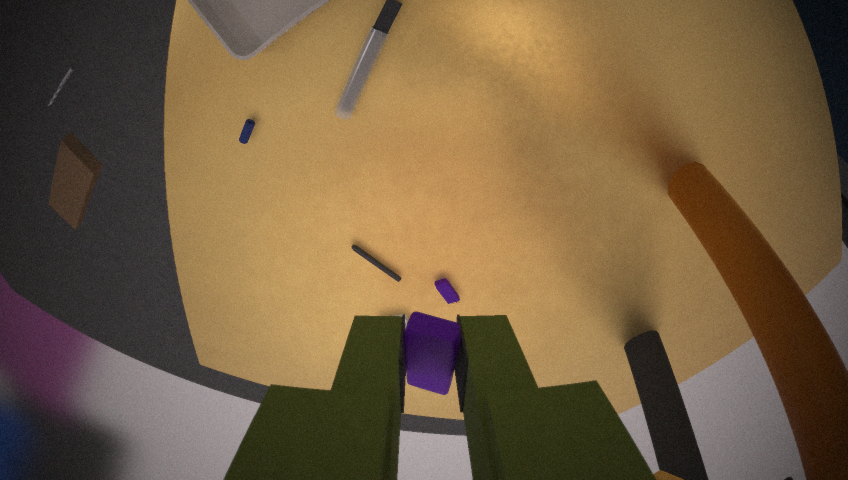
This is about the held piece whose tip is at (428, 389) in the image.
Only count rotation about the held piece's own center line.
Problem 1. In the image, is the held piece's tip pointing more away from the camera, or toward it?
Away
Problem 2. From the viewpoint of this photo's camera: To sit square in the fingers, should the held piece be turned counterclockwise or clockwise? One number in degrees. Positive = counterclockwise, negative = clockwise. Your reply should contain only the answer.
19
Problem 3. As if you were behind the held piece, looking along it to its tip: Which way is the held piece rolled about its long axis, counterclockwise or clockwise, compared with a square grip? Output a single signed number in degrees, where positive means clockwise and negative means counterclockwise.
19
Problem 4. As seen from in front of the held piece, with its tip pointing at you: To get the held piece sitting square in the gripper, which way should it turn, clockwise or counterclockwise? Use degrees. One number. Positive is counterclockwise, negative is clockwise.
-19
